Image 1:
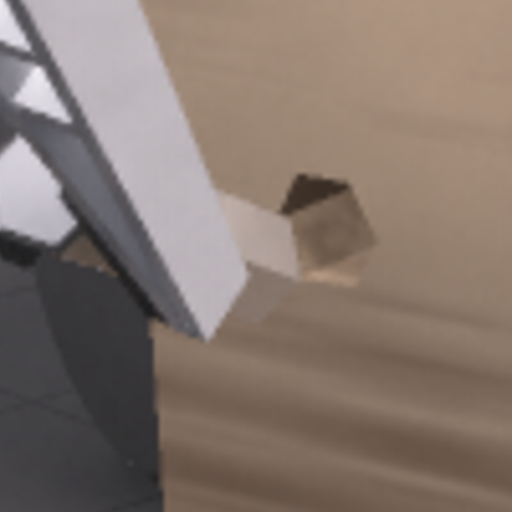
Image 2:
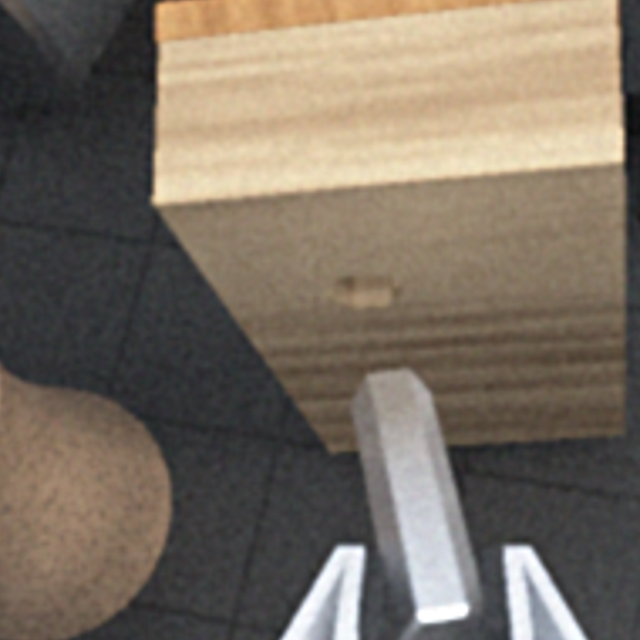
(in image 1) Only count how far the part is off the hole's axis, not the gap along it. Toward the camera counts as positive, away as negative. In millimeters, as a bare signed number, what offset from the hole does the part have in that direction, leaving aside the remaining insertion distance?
3.5
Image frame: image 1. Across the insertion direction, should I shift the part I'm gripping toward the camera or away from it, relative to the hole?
I should shift it away from the camera.
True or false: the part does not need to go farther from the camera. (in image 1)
False
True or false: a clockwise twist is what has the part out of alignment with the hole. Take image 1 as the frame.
True
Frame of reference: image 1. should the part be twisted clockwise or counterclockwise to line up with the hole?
counterclockwise
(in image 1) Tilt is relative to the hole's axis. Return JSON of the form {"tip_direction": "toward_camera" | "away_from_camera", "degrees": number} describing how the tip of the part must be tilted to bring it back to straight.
{"tip_direction": "toward_camera", "degrees": 24}
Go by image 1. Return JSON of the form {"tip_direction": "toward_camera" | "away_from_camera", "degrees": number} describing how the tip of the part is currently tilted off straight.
{"tip_direction": "away_from_camera", "degrees": 24}
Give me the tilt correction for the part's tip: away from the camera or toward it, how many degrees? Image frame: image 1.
Toward the camera, 24°
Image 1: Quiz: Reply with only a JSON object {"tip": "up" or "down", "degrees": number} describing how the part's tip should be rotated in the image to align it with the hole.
{"tip": "up", "degrees": 16}
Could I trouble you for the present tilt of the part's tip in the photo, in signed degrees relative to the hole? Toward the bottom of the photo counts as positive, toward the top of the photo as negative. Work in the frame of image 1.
+16°
